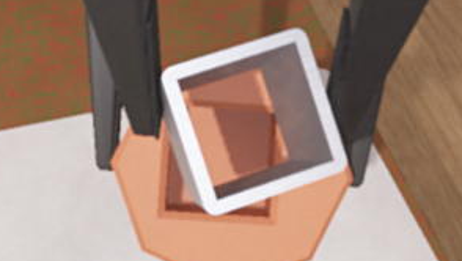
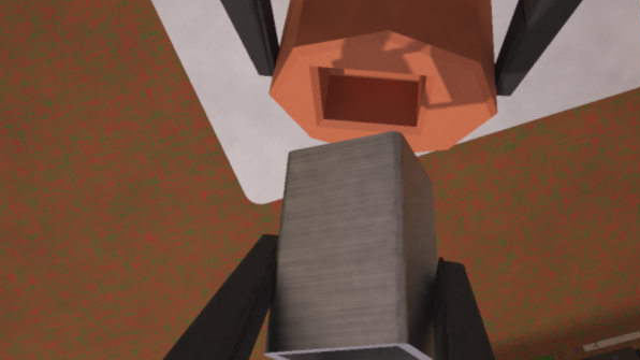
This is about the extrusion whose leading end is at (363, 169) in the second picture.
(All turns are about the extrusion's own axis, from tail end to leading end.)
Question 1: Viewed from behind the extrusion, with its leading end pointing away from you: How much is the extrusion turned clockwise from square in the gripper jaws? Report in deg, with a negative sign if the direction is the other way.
-23
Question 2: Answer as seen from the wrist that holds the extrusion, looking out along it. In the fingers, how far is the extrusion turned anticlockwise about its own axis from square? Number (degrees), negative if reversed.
+23
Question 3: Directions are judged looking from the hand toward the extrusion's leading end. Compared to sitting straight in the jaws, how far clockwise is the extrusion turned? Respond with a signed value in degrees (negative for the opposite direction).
-23
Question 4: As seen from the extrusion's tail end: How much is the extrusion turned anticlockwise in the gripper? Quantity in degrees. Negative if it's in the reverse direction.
+23
